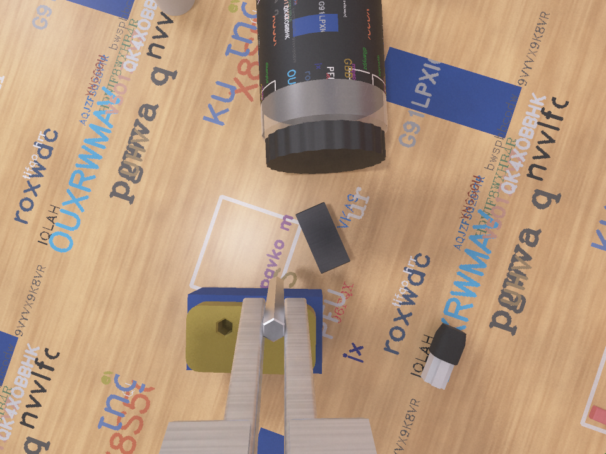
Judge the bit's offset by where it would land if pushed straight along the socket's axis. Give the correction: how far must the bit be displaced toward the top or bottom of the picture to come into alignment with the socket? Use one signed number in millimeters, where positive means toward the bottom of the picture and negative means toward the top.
+22.4 mm

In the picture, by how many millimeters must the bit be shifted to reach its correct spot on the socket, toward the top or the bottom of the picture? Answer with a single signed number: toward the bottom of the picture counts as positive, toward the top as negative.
+22.4 mm

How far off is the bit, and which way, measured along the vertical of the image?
22.4 mm toward the top

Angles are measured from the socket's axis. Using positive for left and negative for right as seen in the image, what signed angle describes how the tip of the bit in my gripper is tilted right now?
5.3°

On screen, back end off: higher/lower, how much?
Lower, 6.2°

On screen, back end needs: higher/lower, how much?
Higher, 6.2°

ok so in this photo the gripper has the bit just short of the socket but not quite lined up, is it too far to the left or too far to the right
too far to the right

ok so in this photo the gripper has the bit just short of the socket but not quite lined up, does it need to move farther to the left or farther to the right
farther to the left

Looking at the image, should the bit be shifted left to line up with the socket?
Yes
